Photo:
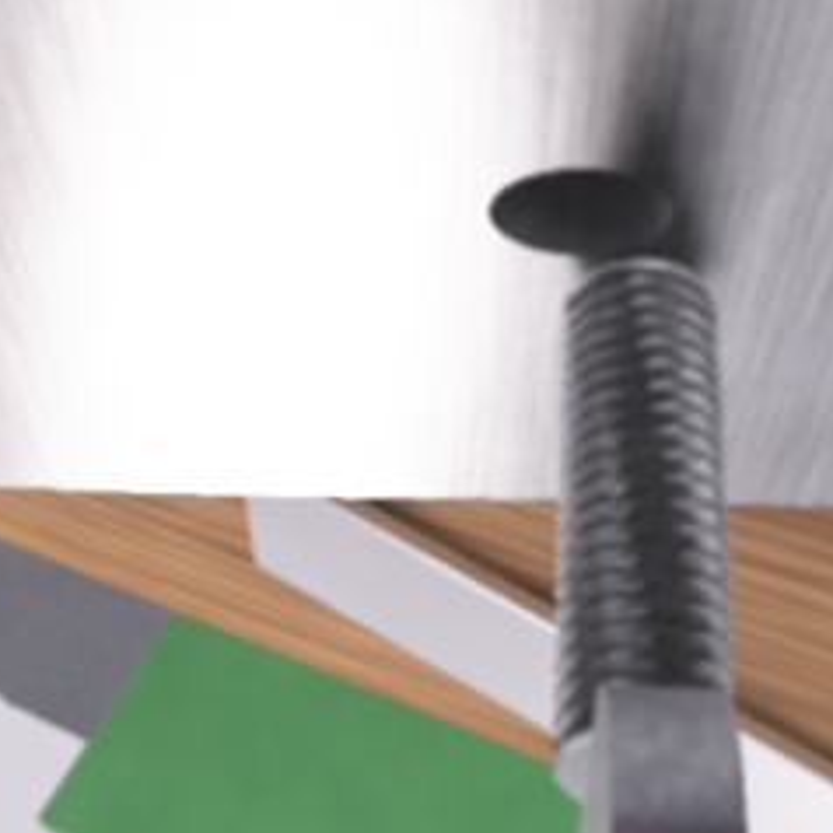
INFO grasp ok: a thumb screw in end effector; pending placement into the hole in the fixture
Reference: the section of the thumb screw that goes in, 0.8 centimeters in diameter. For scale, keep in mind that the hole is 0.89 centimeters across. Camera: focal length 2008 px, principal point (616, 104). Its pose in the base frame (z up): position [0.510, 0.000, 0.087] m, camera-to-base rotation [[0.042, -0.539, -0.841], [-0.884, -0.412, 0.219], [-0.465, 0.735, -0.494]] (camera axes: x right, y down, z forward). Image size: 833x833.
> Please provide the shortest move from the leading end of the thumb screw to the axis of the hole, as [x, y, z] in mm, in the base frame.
[7.6, 2.8, 1.7]

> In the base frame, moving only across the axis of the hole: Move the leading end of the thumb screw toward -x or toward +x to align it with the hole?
+x

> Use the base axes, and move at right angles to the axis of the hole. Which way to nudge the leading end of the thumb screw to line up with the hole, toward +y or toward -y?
+y

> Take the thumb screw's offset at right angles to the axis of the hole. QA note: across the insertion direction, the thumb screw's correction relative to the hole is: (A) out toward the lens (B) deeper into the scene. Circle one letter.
A

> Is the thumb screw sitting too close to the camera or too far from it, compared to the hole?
Too far

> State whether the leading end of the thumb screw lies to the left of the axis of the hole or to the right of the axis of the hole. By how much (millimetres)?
Right, 3.0 mm

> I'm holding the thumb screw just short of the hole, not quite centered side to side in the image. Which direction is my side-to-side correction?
Leftward.

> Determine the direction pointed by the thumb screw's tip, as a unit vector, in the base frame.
[-0.23, 0.44, -0.87]

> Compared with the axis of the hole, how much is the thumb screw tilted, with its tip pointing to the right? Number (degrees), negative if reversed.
0

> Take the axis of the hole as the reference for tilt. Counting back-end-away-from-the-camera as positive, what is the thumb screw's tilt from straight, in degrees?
-14 degrees

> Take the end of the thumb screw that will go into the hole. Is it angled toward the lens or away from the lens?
Away from the lens

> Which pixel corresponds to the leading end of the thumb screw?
(640, 304)

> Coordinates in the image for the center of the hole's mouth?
(579, 213)

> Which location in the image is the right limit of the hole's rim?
(672, 213)

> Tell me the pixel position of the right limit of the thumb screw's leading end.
(715, 304)

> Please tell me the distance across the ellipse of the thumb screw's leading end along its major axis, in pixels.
151 px

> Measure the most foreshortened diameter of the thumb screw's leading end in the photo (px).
97 px

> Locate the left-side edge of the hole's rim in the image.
(486, 214)

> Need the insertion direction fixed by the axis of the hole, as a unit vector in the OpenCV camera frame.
[0.00, -0.85, 0.52]

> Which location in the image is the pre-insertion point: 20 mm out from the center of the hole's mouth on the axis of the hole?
(576, 626)

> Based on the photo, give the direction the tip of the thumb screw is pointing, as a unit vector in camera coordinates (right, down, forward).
[0.00, -0.70, 0.72]

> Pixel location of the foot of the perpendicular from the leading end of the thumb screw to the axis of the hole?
(579, 233)

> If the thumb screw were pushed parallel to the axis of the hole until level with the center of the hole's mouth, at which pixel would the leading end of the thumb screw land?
(639, 286)
